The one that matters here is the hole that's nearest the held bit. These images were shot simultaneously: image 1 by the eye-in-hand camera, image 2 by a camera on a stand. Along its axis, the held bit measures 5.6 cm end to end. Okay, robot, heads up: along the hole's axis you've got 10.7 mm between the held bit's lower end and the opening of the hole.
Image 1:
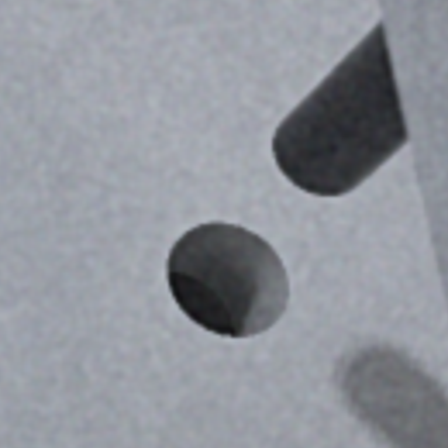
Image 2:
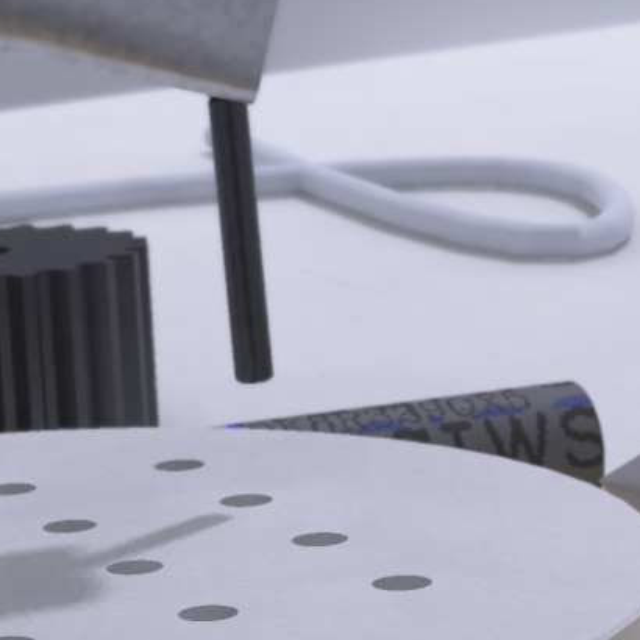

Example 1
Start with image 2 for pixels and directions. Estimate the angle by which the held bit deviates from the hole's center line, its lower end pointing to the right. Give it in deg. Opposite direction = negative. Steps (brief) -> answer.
Lower end at x=254, y=381
20 mm back along its center line: x=232, y=154
If it were straight, that would be at x=242, y=154
The difference has a component of 9.9 px to the left
At about 11.56 px/mm, that's 9.9 / 11.56 = 0.9 mm
Its top leans asin(0.9 / 20) = 3° that way, so its lower end points to the right
So: 3

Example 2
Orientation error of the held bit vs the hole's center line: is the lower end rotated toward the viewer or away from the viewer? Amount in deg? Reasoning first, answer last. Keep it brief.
If it were straight, the held bit would be seen about 78° from end-on
It's seen about 80° from end-on
Its top leans 80 - 78 = 2° away from the viewer, so its lower end points toward the viewer
So: 2° toward

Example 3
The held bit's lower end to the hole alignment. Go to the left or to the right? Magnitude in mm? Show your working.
Lower end at x=254, y=381, hole at x=245, y=500
Gap along the axis ≈ 10.7 mm
Pushed straight in, it lands at x=261, y=498
Its miss has a component of 15.4 px to the right
Scale that way ≈ 11.31 px/mm
Offset = 15.4 / 11.31 = 1.4 mm
So: 1.4 mm left

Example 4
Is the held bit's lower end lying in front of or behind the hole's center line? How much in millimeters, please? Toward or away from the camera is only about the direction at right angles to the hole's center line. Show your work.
Image 2: lower end at x=254, y=381, hole at x=245, y=500
Image 1: lower end at x=318, y=154, hole at x=227, y=279
Let g be the gap along the axis, d the offset away from image 2's camera, and s the offset to the right in image 2
s ≈ 1.4 mm
In image 2 it looks 10.4 mm out along the axis: 0.97 g + 0.23 d = 10.4
In image 1 it looks -1.1 mm across the axis (down is positive): -0.8 d - 0.61 s = -1.1
Solving: g = 10.6 mm, d = 0.3 mm
So: 0.3 mm behind

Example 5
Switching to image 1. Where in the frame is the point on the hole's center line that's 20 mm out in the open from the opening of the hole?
x=427, y=97

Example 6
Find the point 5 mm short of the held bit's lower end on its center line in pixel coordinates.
x=365, y=110

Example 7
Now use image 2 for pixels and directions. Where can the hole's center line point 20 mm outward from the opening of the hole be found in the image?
x=233, y=277

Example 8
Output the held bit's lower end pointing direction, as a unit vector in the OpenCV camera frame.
[0.11, 0.97, 0.20]

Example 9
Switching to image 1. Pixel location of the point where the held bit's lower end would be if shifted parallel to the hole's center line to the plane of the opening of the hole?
x=221, y=245

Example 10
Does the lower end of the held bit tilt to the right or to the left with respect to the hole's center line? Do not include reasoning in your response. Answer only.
Right

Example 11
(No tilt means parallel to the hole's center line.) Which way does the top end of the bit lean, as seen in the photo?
Left
